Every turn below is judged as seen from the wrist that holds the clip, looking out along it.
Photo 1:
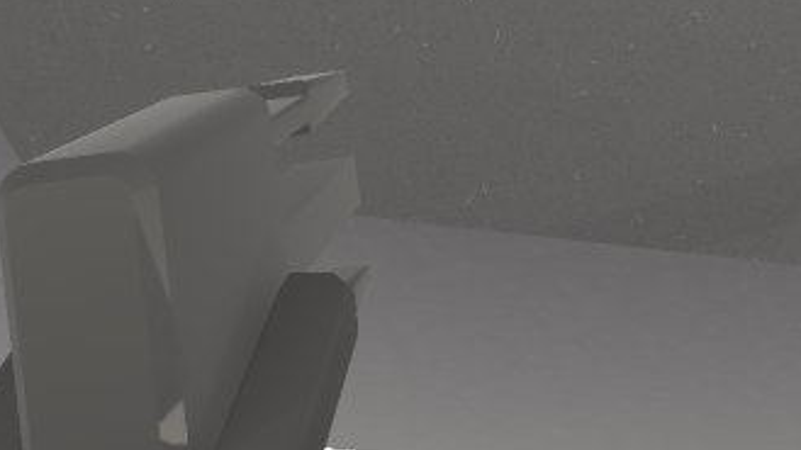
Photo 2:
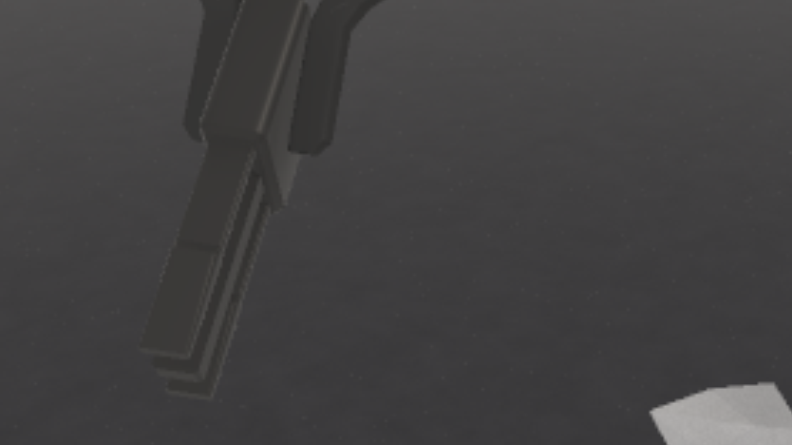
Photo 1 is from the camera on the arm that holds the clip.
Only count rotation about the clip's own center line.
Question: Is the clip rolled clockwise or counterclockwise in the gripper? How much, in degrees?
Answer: Counterclockwise, 8°
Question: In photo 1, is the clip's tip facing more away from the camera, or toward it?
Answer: Away
